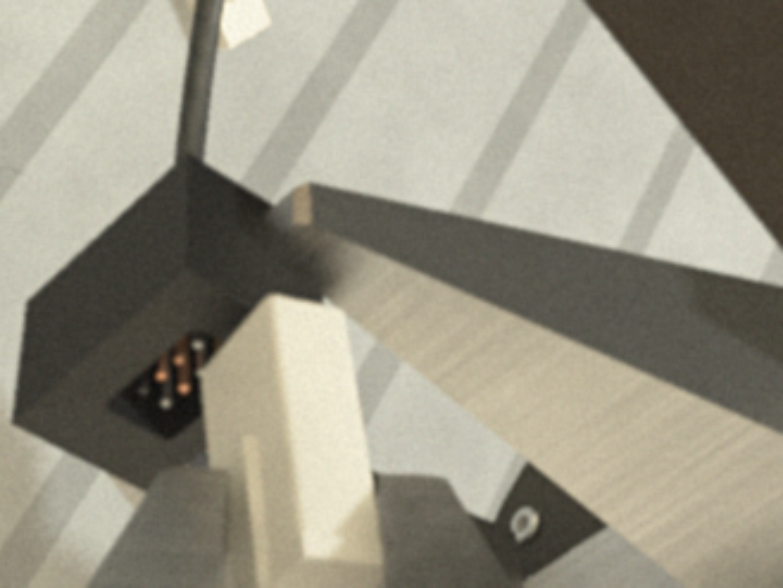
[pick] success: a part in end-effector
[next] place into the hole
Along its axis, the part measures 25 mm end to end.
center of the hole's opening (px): [181, 386]
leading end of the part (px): [270, 341]
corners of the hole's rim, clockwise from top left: [100, 407], [195, 326], [264, 365], [168, 442]
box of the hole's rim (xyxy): [100, 326, 264, 442]
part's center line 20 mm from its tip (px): [296, 541]
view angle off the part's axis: 59°
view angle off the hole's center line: 50°
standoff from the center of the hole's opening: 3.1 mm
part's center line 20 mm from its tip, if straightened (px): [278, 521]
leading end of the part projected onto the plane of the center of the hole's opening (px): [269, 317]
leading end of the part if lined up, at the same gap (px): [181, 410]
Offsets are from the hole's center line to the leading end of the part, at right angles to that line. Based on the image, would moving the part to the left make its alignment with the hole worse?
No
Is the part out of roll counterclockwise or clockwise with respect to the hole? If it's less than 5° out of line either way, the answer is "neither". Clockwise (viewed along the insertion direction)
counterclockwise
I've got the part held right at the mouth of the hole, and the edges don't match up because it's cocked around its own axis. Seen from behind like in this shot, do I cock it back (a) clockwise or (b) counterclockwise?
a
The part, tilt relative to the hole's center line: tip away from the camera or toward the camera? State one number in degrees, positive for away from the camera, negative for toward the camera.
-10
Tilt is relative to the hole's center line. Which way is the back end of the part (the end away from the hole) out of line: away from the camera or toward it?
Away from the camera
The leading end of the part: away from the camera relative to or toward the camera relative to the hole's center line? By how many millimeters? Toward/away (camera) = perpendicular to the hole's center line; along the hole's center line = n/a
toward, 10.0 mm
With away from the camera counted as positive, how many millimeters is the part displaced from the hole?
-10.0 mm
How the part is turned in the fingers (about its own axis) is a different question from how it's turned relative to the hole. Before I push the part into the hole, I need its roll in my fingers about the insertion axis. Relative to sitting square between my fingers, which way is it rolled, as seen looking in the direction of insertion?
Clockwise
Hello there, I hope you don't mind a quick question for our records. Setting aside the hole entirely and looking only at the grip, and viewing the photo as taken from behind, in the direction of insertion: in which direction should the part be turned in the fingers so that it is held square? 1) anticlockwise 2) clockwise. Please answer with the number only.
1
